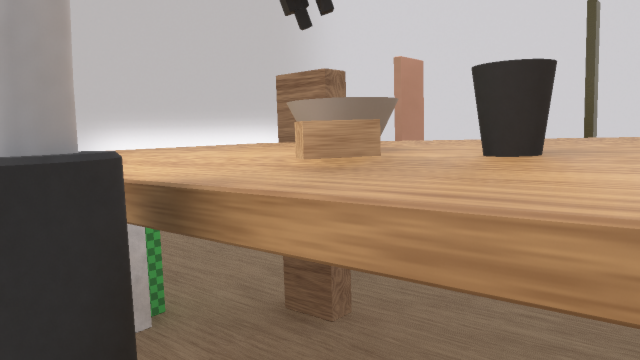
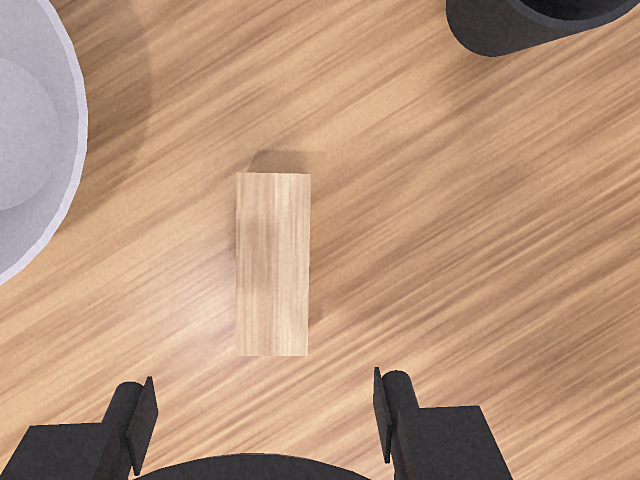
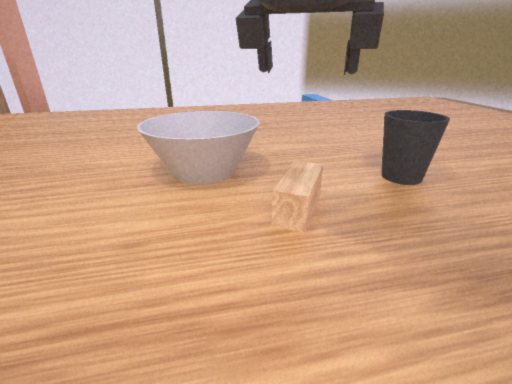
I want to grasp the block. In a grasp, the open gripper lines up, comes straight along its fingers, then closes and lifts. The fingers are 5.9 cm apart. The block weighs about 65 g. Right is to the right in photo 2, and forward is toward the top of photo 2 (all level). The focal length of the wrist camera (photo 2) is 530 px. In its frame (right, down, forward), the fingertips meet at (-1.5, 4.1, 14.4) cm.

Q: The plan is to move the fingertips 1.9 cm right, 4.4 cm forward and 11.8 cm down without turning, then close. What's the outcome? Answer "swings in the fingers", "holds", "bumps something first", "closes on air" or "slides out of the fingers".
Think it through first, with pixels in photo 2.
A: Open fingertips: (257, 214) and (378, 211)
Their height above the table: 2.2 cm
Way in: a finger hits the block at (254, 243).
Answer: bumps something first
